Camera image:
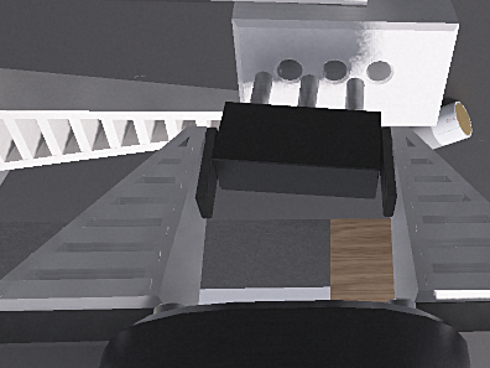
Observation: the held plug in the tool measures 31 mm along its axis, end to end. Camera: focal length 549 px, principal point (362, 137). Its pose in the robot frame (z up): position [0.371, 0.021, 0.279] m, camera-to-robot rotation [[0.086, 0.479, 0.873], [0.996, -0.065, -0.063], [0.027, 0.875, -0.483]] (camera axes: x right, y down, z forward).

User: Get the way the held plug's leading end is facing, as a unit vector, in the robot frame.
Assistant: [0.14, 0.06, -0.99]
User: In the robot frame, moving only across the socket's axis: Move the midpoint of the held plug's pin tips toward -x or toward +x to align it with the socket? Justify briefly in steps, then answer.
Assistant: Move to the right ≈ 6.6 mm, along [0.12, 0.99, -0.05]
Move further from the camera ≈ 0.6 mm, along [0.95, -0.10, 0.29]
x: 6.6 × 0.12 + 0.6 × 0.95 = 1.4 mm
Answer: +x
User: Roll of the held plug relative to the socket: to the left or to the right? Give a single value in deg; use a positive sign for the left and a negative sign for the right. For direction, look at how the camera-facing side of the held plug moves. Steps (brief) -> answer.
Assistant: Across its leading end, its midline runs from (255, 77) to (363, 84)
Matched to the socket, that would run from (255, 76) to (363, 85)
So it's rolled about 1° to the left
Answer: 1
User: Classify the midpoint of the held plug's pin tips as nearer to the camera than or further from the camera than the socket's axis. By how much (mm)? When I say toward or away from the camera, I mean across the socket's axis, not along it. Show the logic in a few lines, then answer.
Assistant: Leading end at (310, 80), socket at (334, 72)
Gap along the axis ≈ 4.0 mm
Pushed straight in, it lands at (309, 71)
Its miss has a component of 1.8 px nearer to the camera
Scale that way ≈ 3.0 px/mm
Offset = 1.8 / 3.0 = 0.6 mm
Answer: 0.6 mm nearer
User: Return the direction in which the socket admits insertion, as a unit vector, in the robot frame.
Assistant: [0.29, -0.08, -0.96]
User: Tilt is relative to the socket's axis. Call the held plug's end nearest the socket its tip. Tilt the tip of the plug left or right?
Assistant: Left
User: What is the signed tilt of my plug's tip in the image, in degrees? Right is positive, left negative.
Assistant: 7°
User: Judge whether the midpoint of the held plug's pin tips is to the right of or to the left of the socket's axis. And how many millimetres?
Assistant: 6.6 mm left
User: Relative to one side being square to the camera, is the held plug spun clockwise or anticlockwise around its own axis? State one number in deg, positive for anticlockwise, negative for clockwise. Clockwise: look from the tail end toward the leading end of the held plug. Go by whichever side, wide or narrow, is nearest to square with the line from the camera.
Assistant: 6
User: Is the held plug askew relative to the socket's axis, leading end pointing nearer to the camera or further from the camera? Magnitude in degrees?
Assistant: 10° nearer
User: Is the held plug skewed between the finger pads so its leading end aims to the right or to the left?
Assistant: right
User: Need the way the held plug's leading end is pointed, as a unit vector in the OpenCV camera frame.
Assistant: [0.04, -0.80, 0.59]
